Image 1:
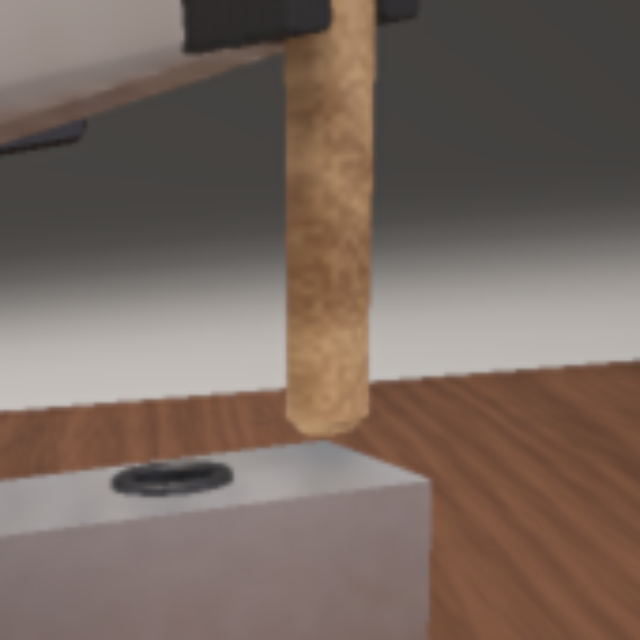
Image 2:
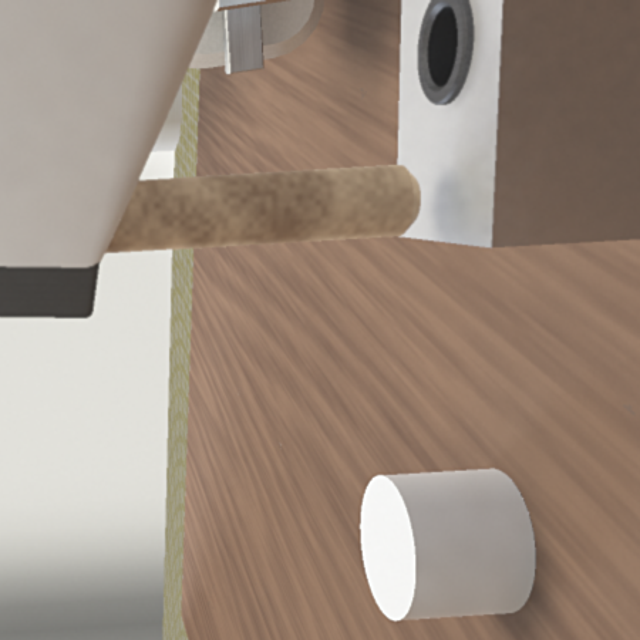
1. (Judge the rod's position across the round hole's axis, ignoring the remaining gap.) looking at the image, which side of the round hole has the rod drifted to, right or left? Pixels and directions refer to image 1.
right
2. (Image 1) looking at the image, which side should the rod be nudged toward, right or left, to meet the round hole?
left
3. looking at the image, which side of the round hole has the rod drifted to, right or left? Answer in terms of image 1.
right
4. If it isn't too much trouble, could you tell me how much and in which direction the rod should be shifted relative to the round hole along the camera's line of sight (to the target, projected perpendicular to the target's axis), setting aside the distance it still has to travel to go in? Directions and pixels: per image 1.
7 mm toward the camera
